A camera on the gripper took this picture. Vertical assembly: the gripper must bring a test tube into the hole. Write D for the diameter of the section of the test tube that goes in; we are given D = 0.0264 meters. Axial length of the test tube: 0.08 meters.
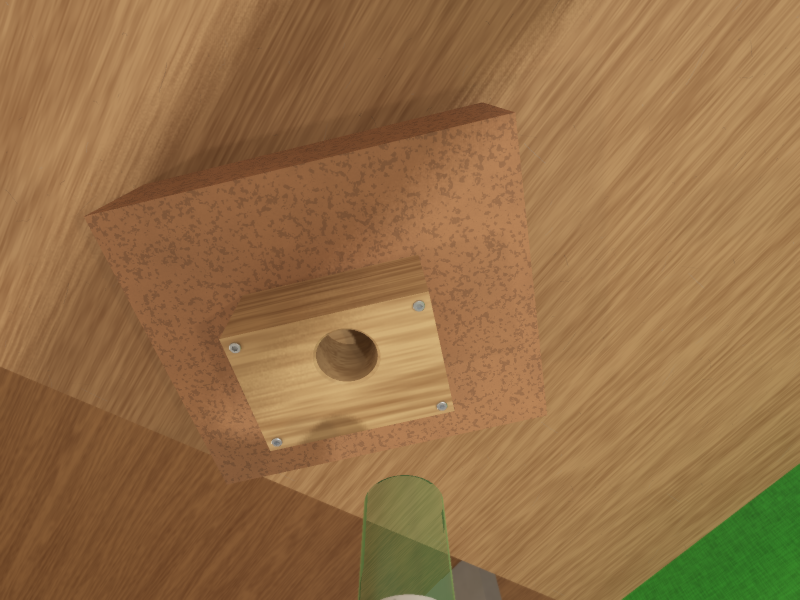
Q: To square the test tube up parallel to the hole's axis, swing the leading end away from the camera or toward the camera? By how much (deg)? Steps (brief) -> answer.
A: If it were straight, the test tube would be seen about 49° from end-on
It's seen about 49° from end-on
Its tail end leans 49 - 49 = 0°
So: 0°

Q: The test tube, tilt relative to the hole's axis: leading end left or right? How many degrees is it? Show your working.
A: Leading end at (403, 502)
30 mm back along its center line: (406, 590)
If it were straight, that would be at (411, 590)
The difference has a component of 5.3 px left
At about 3.6 px/mm, that's 5.3 / 3.6 = 1.5 mm
Its tail end leans asin(1.5 / 30) = 3° that way, so its leading end points right
So: right, 3°

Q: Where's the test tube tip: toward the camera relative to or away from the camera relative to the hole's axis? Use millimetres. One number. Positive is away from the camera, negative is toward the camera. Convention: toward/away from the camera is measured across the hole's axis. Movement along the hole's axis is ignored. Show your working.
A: Leading end at (403, 502), hole at (346, 357)
Gap along the axis ≈ 74.3 mm
Pushed straight in, it lands at (392, 373)
Its miss has a component of 17.1 px away from the camera
Scale that way ≈ 1.8 px/mm
Offset = 17.1 / 1.8 = 9.5 mm
So: 9.5

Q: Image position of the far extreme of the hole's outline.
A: (347, 383)

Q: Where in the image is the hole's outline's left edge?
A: (315, 358)

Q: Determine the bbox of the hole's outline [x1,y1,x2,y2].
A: [315, 331, 377, 382]

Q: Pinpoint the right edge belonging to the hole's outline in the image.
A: (377, 357)

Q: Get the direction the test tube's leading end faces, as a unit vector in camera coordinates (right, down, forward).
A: [-0.02, -0.43, 0.90]

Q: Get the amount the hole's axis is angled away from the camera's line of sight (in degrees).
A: 33°

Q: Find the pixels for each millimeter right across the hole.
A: 2.2
